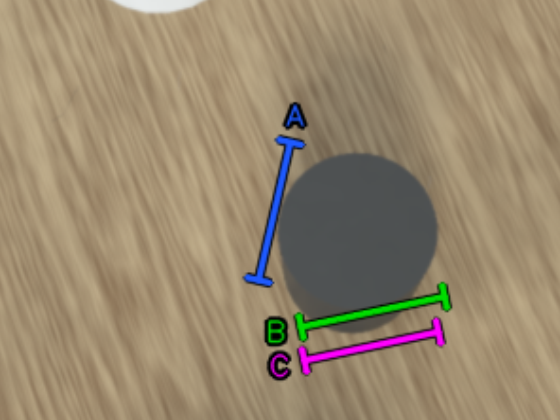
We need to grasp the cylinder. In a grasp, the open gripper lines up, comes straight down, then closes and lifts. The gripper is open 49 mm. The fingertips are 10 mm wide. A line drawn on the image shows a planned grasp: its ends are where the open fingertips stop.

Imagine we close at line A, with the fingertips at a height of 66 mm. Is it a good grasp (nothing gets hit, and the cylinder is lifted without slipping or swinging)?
No.
